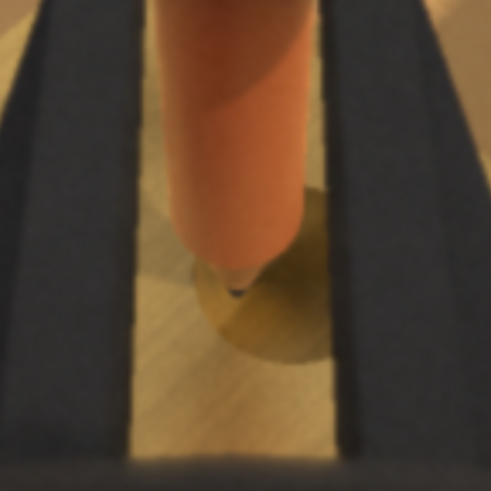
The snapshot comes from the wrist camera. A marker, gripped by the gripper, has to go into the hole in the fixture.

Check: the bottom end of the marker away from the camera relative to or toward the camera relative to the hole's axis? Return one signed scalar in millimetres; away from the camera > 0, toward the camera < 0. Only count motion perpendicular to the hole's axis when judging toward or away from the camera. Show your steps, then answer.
Lower end at (237, 292), hole at (292, 272)
Gap along the axis ≈ 0.2 mm
Pushed straight in, it lands at (237, 293)
Its miss has a component of 23.6 px toward the camera
Scale that way ≈ 9.49 px/mm
Offset = 23.6 / 9.49 = 2.5 mm
Answer: -2.5
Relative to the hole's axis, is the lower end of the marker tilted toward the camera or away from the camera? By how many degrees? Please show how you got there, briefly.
If it were straight, the marker would be seen about 26° from end-on
It's seen about 21° from end-on
Its upper end leans 26 - 21 = 5° toward the camera, so its lower end points away from the camera
Answer: away, 5°
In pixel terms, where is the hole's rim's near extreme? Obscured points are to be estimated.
(289, 364)
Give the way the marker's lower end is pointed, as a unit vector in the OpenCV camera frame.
[0.03, 0.49, 0.87]
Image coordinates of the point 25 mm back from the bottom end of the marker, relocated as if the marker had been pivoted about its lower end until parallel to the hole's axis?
(239, 165)
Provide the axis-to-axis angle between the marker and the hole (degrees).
5°
